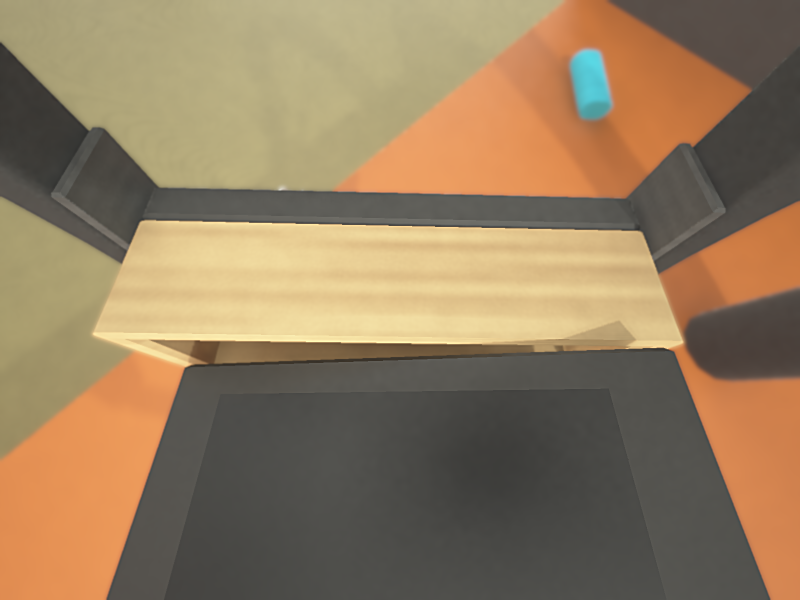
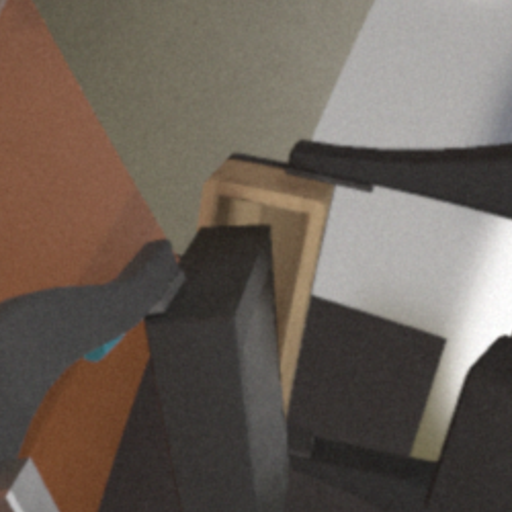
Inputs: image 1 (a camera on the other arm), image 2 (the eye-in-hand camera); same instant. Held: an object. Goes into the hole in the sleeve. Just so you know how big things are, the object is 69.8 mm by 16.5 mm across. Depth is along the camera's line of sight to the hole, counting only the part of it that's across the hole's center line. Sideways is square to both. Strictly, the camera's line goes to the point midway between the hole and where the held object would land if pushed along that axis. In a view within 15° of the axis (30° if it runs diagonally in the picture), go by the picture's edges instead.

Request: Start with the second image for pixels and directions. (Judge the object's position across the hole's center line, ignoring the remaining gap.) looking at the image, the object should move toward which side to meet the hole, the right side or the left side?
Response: the left side
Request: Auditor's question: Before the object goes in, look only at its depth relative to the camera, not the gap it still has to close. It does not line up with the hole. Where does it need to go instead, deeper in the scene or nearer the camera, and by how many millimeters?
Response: Nearer the camera, 1 mm
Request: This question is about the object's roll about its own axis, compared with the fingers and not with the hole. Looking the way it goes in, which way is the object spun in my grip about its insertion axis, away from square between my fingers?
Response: Clockwise
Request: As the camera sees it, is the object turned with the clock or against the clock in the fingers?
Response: with
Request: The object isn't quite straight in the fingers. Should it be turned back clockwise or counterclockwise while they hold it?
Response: It should be turned back counterclockwise, 10 degrees.
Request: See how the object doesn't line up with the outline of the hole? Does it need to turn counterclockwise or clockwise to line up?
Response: clockwise
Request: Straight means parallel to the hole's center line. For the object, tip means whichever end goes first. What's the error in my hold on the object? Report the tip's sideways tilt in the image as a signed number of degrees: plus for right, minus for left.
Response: -2°
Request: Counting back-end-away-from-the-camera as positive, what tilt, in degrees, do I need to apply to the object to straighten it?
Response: 2 degrees
